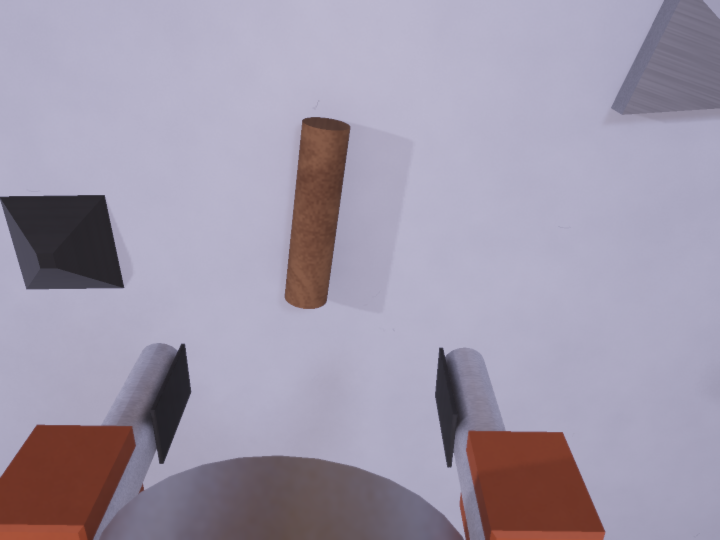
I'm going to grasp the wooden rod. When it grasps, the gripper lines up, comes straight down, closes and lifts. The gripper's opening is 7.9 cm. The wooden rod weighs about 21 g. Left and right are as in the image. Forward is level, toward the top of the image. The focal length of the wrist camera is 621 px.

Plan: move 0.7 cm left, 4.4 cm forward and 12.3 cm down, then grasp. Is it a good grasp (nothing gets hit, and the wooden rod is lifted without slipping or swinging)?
Yes.

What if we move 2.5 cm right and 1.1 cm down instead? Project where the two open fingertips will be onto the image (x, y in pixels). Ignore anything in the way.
(272, 349) and (508, 352)

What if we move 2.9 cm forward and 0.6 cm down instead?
(182, 279) and (439, 283)

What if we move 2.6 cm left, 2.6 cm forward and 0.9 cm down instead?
(101, 281) and (355, 285)

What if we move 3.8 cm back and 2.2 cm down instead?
(215, 415) and (424, 418)
